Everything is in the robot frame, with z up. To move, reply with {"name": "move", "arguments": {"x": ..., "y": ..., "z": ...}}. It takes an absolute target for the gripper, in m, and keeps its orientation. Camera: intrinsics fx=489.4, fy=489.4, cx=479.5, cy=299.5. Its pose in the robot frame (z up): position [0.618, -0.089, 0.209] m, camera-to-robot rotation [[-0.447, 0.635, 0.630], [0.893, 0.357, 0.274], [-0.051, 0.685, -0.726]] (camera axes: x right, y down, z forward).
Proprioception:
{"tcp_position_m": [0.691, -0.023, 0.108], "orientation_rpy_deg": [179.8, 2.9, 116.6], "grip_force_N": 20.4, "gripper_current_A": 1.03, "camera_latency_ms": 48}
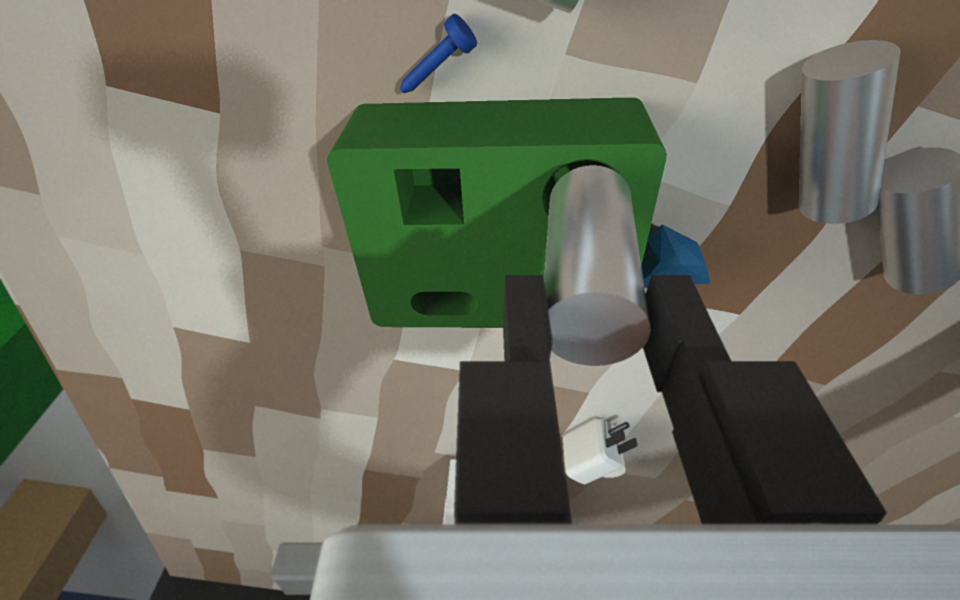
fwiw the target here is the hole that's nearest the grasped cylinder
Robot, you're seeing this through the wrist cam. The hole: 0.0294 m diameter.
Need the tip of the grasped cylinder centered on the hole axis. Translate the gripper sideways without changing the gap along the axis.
{"name": "move", "arguments": {"x": 0.696, "y": -0.021, "z": 0.108}}
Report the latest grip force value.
20.4 N
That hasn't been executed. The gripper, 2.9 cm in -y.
{"name": "move", "arguments": {"x": 0.691, "y": -0.052, "z": 0.108}}
